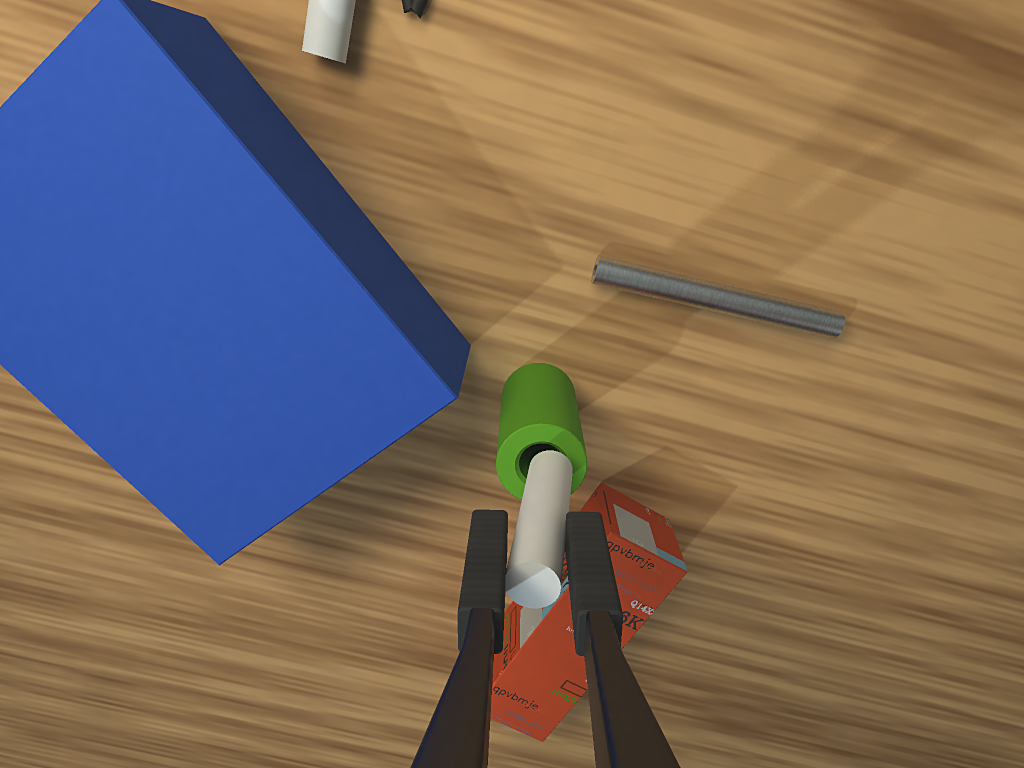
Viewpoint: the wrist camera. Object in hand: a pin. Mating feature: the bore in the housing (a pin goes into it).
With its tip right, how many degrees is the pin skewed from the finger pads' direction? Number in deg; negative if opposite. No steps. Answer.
+7

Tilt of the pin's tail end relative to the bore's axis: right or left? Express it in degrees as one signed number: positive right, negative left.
-7

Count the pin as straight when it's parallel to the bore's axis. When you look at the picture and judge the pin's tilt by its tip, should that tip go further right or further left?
The tip should go further left.
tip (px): (550, 469)
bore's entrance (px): (541, 465)
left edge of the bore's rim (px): (518, 466)
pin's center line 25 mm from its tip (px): (543, 515)
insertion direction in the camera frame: [0.02, -0.37, 0.93]
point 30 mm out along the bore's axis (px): (544, 520)
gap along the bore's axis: 2.6 mm
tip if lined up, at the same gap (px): (541, 469)
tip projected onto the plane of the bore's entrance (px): (550, 465)
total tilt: 7°
